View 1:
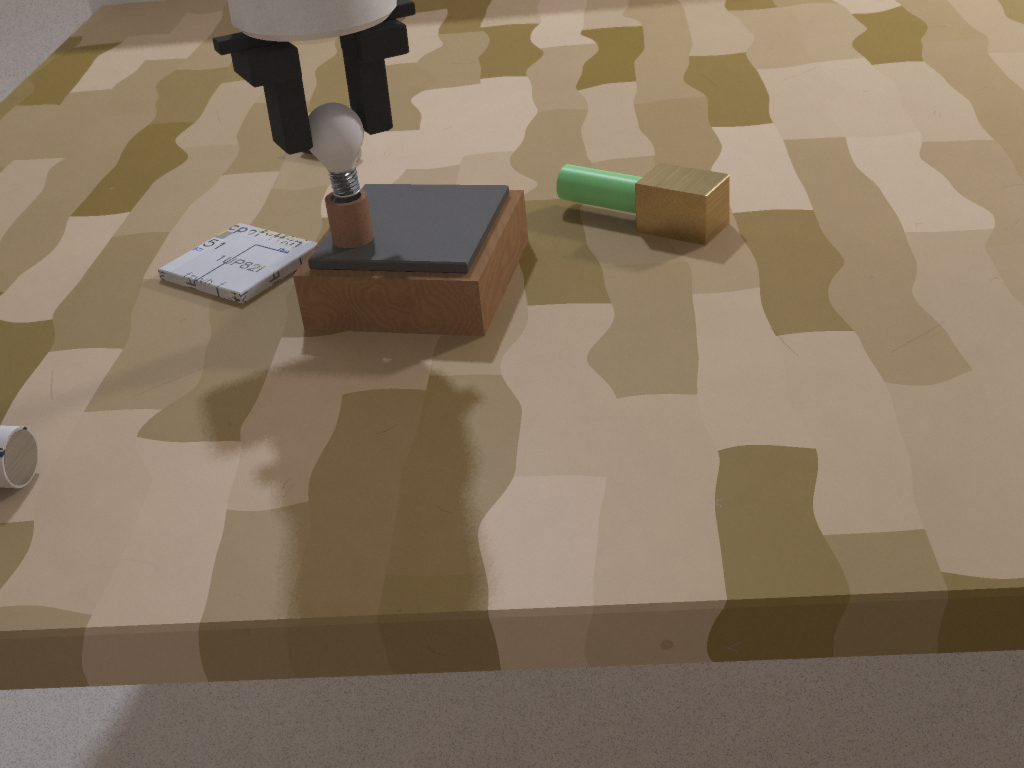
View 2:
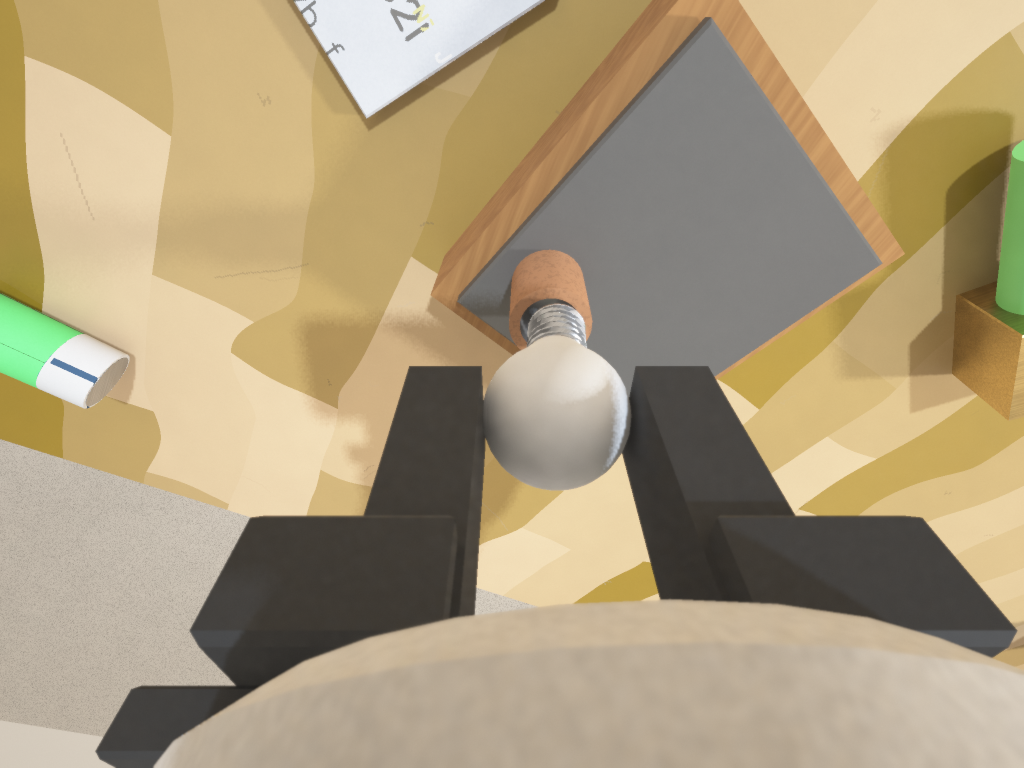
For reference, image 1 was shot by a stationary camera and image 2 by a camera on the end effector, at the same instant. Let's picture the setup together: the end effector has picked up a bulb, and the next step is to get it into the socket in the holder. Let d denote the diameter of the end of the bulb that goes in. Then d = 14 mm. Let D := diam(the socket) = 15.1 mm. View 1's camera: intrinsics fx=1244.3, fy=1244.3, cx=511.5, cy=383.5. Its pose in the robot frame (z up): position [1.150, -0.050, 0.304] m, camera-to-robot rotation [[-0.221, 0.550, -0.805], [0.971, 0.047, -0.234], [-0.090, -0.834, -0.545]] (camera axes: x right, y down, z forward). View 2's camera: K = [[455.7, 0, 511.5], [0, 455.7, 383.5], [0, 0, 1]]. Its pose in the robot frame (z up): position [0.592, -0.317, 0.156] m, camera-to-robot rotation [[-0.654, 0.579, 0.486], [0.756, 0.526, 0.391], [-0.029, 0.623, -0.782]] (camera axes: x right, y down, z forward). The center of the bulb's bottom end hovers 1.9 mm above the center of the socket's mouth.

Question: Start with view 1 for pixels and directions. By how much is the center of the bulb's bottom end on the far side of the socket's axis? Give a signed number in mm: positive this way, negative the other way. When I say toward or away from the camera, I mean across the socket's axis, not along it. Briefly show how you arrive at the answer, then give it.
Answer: View 1: leading end at (347, 191), socket at (345, 196)
View 2: leading end at (556, 327), socket at (550, 325)
Let g be the gap along the axis, d the offset away from view 1's camera, and s the offset to the right in view 1
s ≈ 1.1 mm
In view 1 it looks 2.2 mm out along the axis: 0.92 g + 0.4 d = 2.2
In view 2 it looks 0.4 mm out along the axis: 0.52 g - 0.78 d + 0.35 s = 0.4
Solving: g = 1.9 mm, d = 1.2 mm
So: +1.2

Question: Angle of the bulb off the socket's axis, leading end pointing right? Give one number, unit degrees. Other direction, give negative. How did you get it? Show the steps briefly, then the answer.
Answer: Leading end at (347, 191)
30 mm back along its center line: (334, 134)
If it were straight, that would be at (336, 133)
The difference has a component of 2.7 px left
At about 2.13 px/mm, that's 2.7 / 2.13 = 1.3 mm
Its rear end leans asin(1.3 / 30) = 2° that way, so its leading end points right
So: +2

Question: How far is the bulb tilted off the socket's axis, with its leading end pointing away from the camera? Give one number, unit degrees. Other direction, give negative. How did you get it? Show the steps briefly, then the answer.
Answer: If it were straight, the bulb would be seen about 67° from end-on
It's seen about 64° from end-on
Its rear end leans 67 - 64 = 3° towards the camera, so its leading end points away from the camera
So: +3
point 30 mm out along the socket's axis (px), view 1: (335, 138)
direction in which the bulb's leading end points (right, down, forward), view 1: [0.12, 0.80, 0.58]
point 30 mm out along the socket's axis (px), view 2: (555, 406)
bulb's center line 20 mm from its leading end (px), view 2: (555, 379)
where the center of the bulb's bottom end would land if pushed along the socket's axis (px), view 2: (556, 323)
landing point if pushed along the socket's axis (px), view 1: (347, 195)

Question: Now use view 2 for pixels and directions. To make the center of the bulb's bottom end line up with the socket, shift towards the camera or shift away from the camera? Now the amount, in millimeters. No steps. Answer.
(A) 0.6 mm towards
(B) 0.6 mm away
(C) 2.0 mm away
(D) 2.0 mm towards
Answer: B
